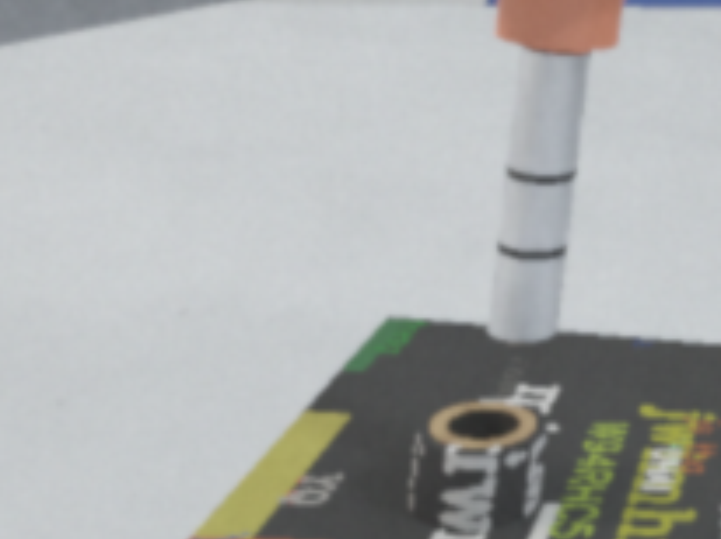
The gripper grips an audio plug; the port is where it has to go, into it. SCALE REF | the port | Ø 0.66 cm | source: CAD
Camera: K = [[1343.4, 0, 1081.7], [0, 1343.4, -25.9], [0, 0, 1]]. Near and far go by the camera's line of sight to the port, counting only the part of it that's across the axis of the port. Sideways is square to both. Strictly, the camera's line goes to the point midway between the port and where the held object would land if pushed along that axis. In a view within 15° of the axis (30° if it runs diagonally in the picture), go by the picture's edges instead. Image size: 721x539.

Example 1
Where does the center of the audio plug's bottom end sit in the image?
(522, 337)

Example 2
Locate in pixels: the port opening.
(483, 424)

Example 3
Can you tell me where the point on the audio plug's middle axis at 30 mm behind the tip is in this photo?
(557, 38)

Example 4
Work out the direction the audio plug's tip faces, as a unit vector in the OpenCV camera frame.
[-0.16, 0.98, 0.11]

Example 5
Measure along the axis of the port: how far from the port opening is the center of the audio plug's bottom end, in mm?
7 mm

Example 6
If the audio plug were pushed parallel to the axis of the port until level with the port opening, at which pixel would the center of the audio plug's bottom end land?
(513, 408)

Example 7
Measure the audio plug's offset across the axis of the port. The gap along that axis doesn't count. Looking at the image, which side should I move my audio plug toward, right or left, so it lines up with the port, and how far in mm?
Left, 3 mm

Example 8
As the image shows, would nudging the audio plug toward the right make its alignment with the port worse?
Yes

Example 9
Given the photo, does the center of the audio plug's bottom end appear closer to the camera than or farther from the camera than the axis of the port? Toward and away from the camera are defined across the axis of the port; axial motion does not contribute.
Farther

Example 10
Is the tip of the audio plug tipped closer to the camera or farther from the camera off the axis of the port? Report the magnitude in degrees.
0°
